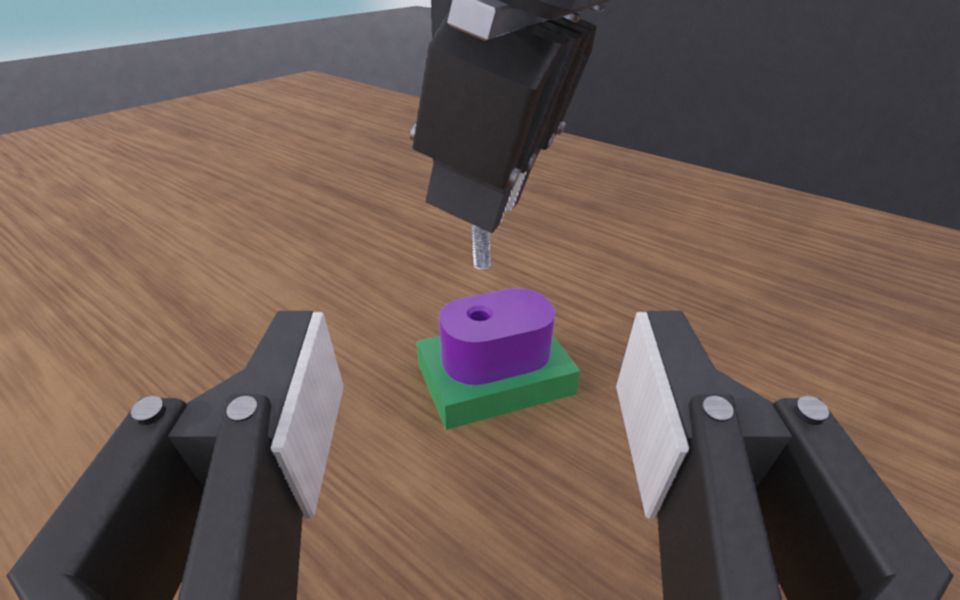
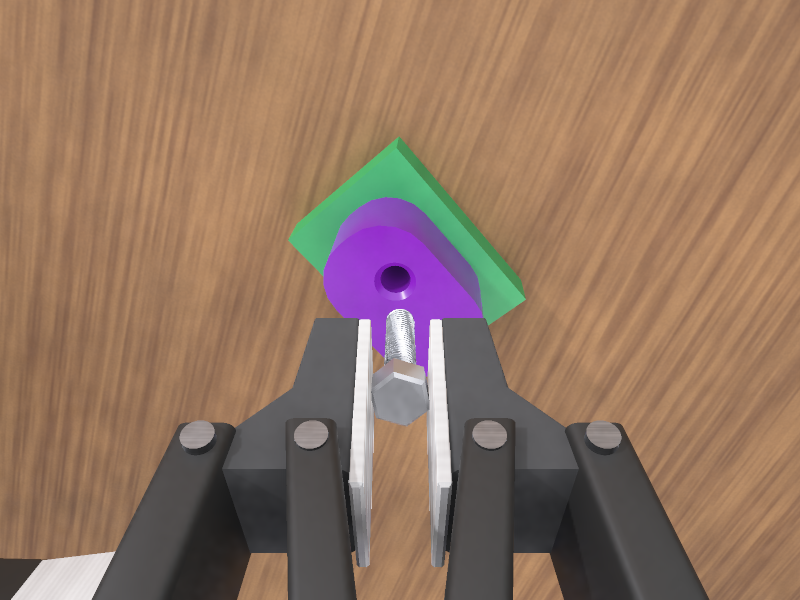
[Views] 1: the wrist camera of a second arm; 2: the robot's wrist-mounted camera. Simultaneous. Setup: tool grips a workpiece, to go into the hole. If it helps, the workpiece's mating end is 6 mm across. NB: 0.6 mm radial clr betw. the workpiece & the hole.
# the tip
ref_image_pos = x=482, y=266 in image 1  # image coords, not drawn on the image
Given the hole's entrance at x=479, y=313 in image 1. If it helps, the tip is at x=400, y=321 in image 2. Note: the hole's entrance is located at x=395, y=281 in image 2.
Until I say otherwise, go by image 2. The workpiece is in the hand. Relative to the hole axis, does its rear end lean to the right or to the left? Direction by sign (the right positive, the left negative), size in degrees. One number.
3
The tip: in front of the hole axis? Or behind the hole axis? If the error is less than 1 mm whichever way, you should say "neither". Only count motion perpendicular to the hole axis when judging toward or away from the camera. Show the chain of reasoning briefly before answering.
Image 2: tip at x=400, y=321, hole at x=395, y=281
Image 1: tip at x=482, y=266, hole at x=479, y=313
Let g be the gap along the axis, d the offset away from image 2's camera, and s the offset to the right in image 2
s ≈ 2.2 mm
In image 2 it looks 8.0 mm out along the axis: 0.43 g + 0.9 d - 0.01 s = 8.0
In image 1 it looks 16.7 mm out along the axis: 0.81 g - 0.26 d + 0.53 s = 16.7
Solving: g = 19.1 mm, d = -0.2 mm
Final answer: neither
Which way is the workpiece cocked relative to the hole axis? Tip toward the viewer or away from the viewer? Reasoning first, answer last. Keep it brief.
Tip at x=400, y=321
30 mm back along its center line: x=400, y=395
If it were straight, that would be at x=390, y=406
The difference has a component of 11.5 px toward the viewer
At about 4.86 px/mm, that's 11.5 / 4.86 = 2.4 mm
Its rear end leans asin(2.4 / 30) = 5° that way, so its tip points away from the viewer
Final answer: Away
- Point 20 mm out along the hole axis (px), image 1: x=480, y=267
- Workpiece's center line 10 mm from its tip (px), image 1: x=481, y=240
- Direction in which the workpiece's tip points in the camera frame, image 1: [0.04, 0.86, 0.51]
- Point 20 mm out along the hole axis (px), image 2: x=389, y=322
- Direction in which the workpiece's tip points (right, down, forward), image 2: [0.00, -0.39, 0.92]
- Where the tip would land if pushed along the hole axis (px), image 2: x=404, y=282
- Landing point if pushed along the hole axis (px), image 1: x=481, y=309
